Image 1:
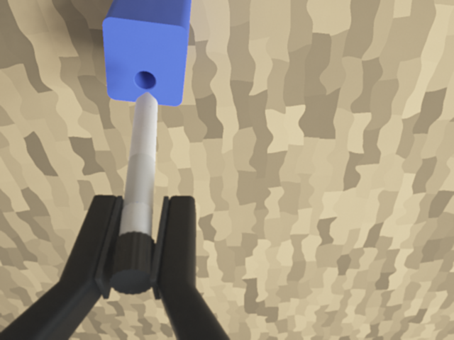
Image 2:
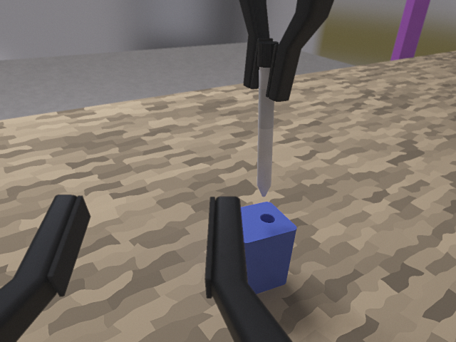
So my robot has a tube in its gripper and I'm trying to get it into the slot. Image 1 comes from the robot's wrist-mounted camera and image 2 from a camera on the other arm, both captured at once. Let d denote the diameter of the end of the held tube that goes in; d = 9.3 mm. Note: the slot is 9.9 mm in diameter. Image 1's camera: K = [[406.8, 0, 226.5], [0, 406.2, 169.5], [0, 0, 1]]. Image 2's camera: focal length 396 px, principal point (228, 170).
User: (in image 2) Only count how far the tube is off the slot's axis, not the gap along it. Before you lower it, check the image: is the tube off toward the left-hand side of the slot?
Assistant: Yes
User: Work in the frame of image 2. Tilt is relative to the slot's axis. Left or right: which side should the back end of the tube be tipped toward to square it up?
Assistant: Right
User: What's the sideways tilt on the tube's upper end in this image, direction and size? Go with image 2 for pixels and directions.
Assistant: Left, 6°
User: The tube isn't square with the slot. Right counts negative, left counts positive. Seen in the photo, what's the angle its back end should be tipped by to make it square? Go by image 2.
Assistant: -6°
